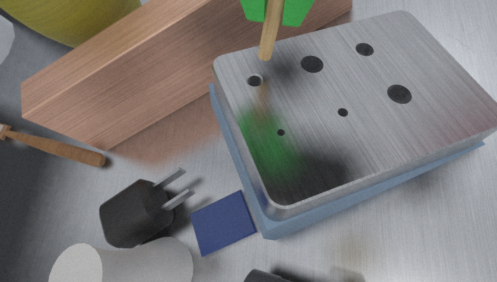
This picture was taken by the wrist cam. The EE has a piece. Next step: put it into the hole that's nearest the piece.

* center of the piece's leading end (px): (264, 56)
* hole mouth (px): (254, 80)
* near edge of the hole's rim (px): (254, 85)
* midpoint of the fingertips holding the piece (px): (274, 19)
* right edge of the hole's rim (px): (261, 80)
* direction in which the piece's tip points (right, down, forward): [-0.09, 0.40, 0.91]

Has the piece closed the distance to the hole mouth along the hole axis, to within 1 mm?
no
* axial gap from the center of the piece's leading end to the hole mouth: 6.5 mm
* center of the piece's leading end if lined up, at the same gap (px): (255, 68)
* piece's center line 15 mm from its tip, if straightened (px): (268, 21)
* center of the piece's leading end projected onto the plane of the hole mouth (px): (263, 68)

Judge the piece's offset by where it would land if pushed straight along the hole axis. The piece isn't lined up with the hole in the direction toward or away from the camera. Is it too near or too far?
Too far

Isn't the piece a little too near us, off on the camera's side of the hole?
No

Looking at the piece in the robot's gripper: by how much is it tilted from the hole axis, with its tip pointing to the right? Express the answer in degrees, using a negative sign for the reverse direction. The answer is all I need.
-4

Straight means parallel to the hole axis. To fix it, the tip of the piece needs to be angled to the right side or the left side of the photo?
It needs to be angled to the right side.

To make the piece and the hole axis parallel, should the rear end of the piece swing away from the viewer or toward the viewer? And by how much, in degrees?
5 degrees away

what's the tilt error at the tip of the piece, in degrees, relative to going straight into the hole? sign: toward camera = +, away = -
-5°
